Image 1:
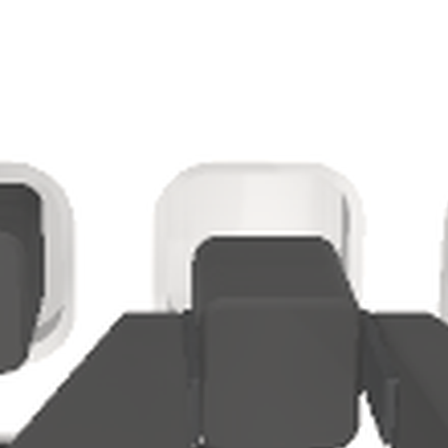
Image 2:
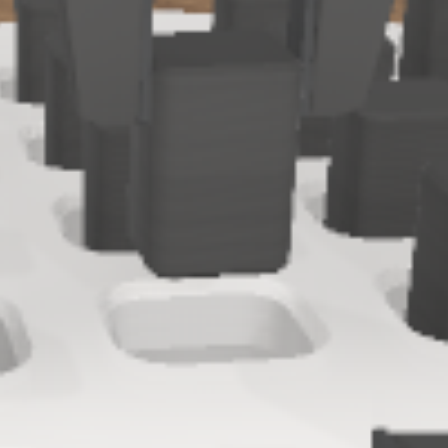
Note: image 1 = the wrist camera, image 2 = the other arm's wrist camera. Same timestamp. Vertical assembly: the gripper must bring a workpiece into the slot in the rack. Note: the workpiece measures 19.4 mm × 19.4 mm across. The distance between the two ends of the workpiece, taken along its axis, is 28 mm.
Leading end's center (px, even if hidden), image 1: (263, 303)
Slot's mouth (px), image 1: (258, 265)
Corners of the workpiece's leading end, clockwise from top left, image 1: (199, 240), (331, 240), (326, 364), (198, 364)
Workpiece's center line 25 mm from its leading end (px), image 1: (277, 368)
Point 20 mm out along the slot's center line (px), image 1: (268, 310)
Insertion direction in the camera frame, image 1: [0.00, -0.33, 0.95]
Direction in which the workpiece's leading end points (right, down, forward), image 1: [0.00, -0.33, 0.95]
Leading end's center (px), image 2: (206, 253)
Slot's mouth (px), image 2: (210, 317)
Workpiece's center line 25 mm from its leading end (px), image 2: (215, 72)
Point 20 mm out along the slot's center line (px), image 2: (217, 177)
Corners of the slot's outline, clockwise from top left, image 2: (101, 287), (275, 277), (328, 349), (136, 361)
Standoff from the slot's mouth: 8.4 mm
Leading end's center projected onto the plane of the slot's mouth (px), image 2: (203, 309)
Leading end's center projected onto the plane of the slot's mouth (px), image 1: (259, 284)

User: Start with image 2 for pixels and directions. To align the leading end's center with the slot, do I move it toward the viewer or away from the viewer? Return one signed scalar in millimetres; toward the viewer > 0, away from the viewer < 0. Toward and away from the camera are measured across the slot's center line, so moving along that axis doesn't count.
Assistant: 2.7

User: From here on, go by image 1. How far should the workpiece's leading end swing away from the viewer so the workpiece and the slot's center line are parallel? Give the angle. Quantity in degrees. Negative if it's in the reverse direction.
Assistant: 0
